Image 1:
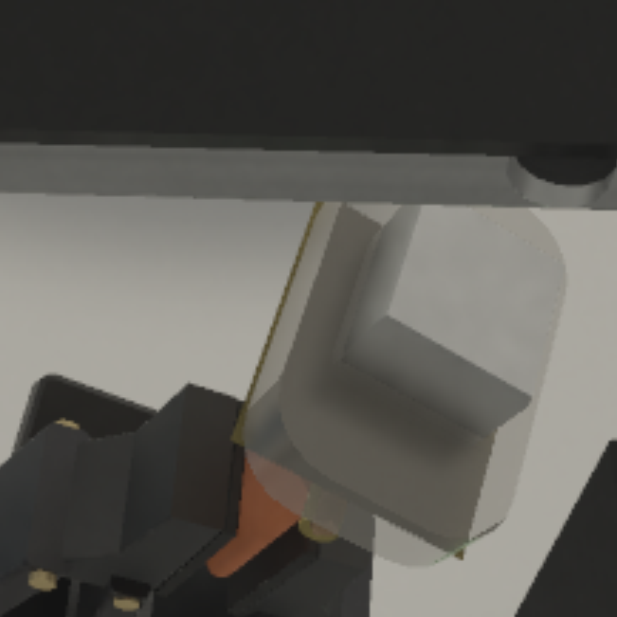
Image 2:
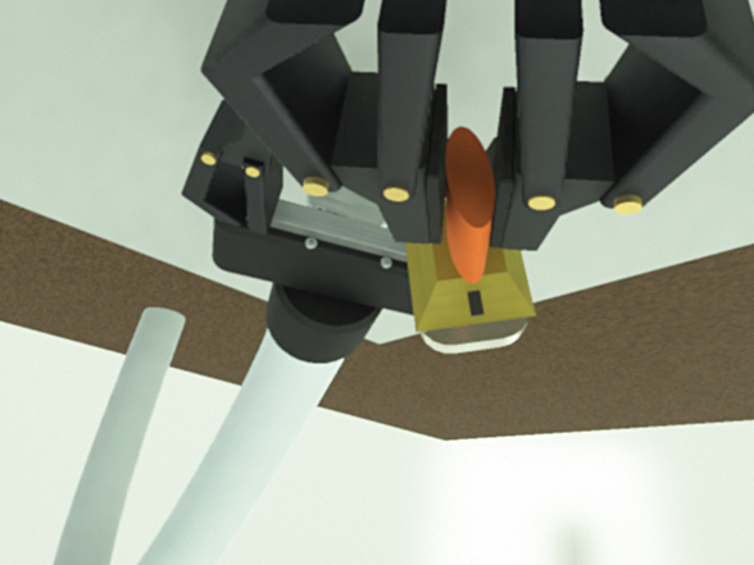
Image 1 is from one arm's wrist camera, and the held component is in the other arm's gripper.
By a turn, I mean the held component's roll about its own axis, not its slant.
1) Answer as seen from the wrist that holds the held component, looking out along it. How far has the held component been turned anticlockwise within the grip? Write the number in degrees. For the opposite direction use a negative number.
12

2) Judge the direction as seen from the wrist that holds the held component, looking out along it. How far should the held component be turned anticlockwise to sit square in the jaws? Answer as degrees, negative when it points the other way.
-12

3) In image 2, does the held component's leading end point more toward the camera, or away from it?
away

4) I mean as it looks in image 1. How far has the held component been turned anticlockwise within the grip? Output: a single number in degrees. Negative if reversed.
-12

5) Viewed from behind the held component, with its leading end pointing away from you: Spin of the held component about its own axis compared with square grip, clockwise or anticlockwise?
anticlockwise

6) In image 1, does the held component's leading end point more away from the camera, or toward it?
toward
